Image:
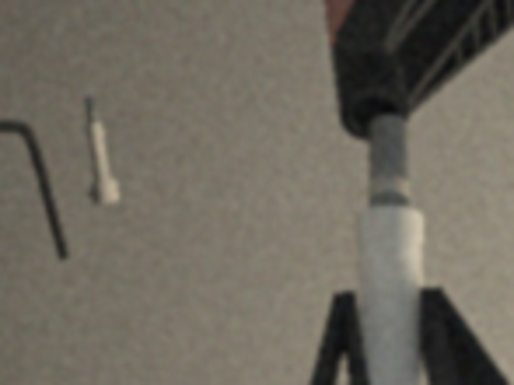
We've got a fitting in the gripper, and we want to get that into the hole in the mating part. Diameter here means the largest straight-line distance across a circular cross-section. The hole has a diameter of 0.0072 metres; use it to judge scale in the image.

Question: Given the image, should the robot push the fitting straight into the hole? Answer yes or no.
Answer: No. Tilt the fitting's back end 9° right and 20° to the near side, pivoting on its tip. Shift the fitting 1.8 mm left and 0.7 mm to the near side. Then slide it straight in.
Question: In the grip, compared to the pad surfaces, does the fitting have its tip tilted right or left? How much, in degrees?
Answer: right, 5°
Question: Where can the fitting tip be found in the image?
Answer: (388, 124)
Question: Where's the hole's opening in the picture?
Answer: (374, 114)
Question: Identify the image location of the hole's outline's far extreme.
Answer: (378, 131)
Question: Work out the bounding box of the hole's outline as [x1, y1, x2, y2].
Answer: [352, 97, 397, 131]
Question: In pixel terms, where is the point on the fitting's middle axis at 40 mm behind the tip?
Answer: (389, 370)
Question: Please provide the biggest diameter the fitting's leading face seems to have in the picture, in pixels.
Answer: 40 px
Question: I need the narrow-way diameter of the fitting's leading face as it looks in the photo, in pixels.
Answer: 20 px
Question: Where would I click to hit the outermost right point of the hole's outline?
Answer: (397, 110)
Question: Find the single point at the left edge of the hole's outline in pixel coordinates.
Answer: (352, 118)
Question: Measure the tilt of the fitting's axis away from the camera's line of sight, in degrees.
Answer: 60°
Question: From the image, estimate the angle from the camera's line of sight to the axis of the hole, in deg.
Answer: 39°
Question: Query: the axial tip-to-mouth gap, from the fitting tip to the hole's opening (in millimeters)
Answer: 2.3 mm
